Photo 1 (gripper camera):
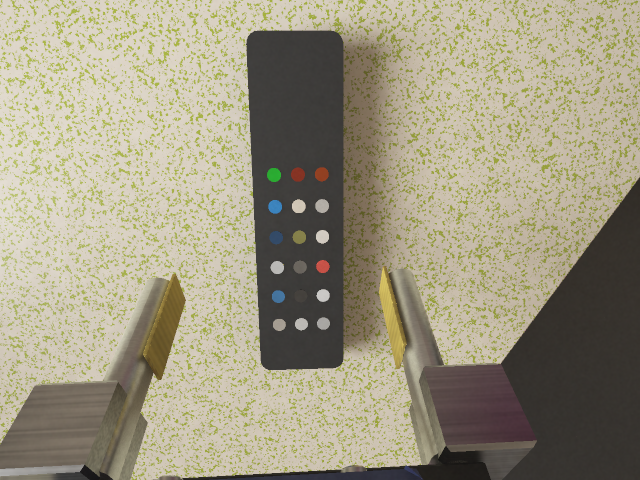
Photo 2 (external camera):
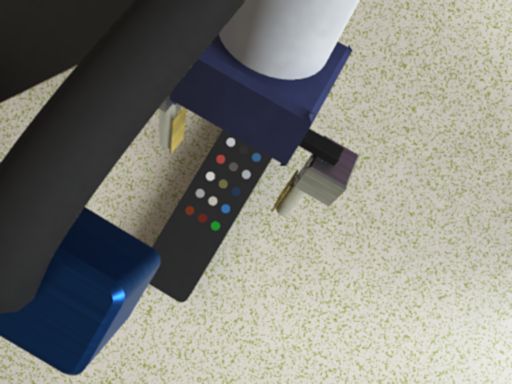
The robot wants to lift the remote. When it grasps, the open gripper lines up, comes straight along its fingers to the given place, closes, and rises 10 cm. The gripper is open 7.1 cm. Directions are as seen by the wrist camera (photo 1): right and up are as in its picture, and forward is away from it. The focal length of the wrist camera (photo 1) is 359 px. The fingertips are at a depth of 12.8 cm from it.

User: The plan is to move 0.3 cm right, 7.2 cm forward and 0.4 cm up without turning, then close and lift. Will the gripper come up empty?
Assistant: No
